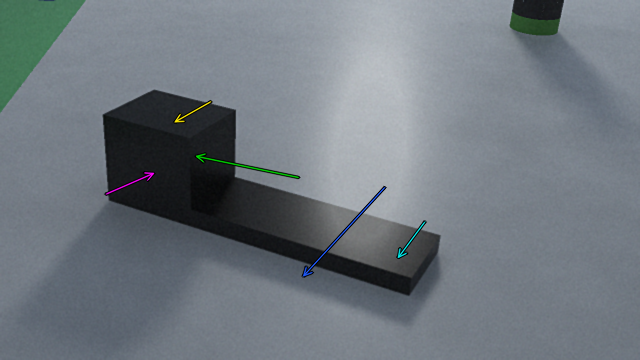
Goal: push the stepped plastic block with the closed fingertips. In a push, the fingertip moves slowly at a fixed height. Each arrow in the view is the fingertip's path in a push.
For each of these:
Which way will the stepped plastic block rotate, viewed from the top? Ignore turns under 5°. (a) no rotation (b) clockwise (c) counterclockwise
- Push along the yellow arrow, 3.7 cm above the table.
c
